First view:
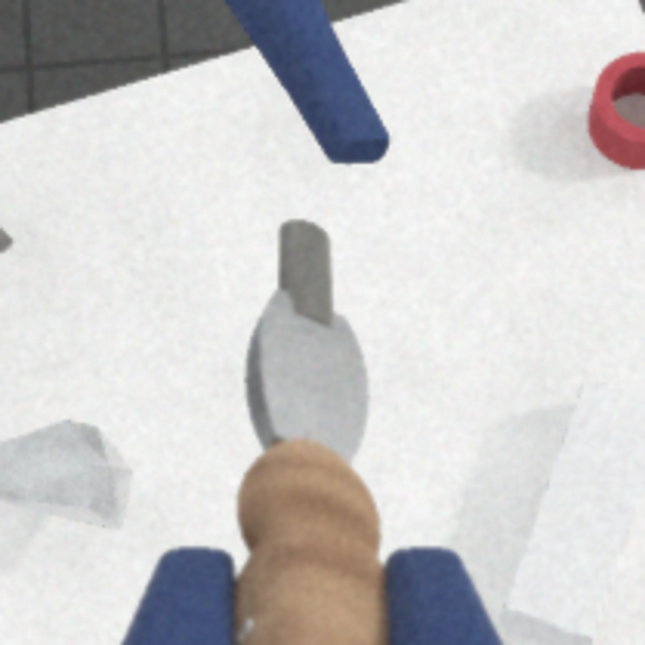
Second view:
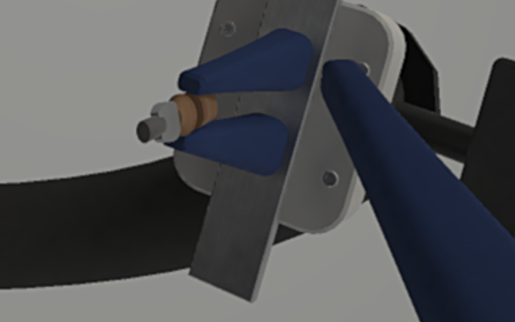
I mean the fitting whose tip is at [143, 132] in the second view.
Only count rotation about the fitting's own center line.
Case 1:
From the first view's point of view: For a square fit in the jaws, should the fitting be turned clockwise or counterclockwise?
Counterclockwise
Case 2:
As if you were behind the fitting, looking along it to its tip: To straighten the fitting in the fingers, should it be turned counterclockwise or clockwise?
Counterclockwise
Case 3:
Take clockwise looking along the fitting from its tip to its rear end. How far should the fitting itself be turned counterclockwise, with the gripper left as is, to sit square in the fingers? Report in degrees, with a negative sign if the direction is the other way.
-25.3
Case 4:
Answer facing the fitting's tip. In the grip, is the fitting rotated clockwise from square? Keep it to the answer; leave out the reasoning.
No
